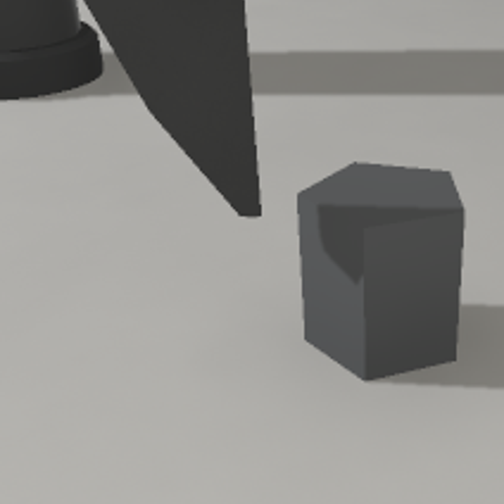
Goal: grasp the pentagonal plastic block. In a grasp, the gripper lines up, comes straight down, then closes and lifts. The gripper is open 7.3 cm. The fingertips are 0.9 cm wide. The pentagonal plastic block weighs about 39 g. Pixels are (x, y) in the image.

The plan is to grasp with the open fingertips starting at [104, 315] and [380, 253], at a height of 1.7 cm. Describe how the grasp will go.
A finger hits the pentagonal plastic block on the way in.
